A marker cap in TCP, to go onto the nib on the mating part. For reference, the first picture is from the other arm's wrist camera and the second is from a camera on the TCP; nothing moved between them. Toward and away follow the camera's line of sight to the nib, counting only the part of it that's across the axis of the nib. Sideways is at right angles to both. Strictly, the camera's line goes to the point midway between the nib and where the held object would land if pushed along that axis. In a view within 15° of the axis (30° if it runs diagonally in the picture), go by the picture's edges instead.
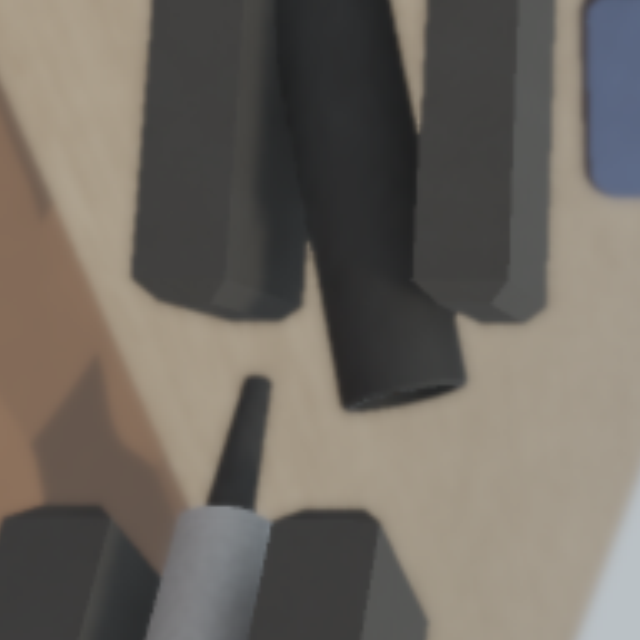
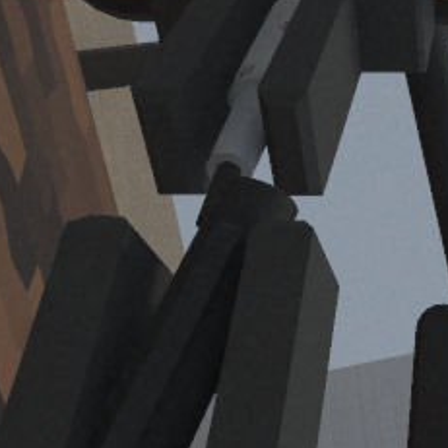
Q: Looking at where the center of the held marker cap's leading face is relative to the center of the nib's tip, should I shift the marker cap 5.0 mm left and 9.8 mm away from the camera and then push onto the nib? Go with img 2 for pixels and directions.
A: Not yet. Swing the marker cap's rear end 3.4° right and 26.2° towards the camera, pivoting on its leading end. Then make that move, and guide it straight on.
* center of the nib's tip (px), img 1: (258, 380)
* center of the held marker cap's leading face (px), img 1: (406, 398)
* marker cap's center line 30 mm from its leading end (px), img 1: (333, 23)
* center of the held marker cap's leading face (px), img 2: (261, 195)
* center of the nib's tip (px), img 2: (204, 224)
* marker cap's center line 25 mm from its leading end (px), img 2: (159, 403)
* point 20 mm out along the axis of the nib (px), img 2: (144, 351)
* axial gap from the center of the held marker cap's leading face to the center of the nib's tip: 2.1 mm
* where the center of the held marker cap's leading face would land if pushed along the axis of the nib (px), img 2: (266, 184)
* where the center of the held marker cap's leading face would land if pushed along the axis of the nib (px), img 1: (401, 424)
